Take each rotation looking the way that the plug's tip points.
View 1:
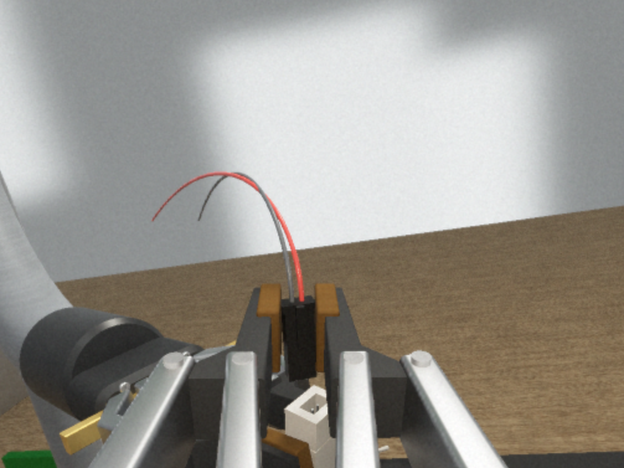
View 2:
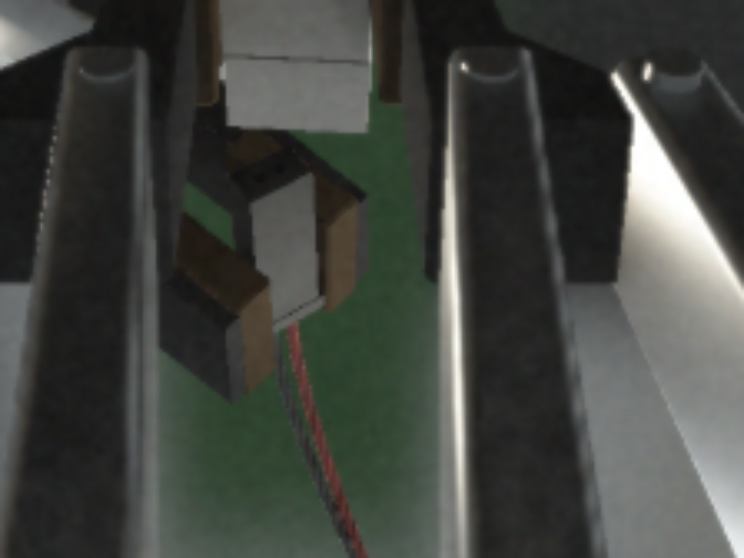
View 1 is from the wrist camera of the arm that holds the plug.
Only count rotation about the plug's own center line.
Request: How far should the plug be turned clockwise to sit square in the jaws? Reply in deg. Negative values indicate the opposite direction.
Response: 15
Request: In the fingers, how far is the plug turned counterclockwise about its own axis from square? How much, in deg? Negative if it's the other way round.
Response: 15
